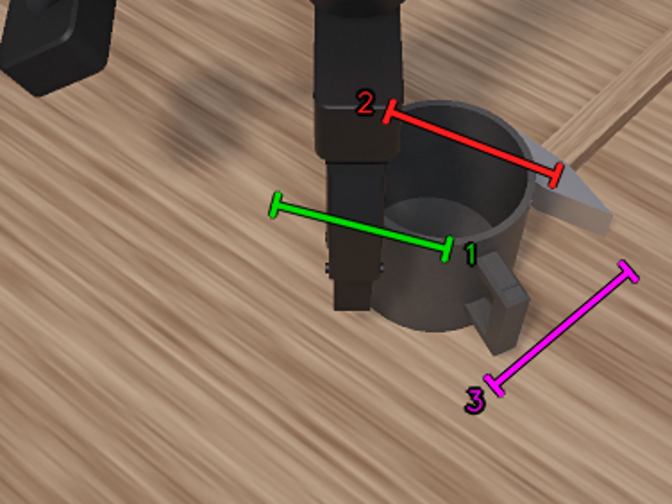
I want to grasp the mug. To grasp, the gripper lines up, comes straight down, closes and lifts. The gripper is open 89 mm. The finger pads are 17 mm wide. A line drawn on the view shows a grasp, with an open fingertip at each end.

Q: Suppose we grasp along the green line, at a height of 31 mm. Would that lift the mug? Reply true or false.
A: true
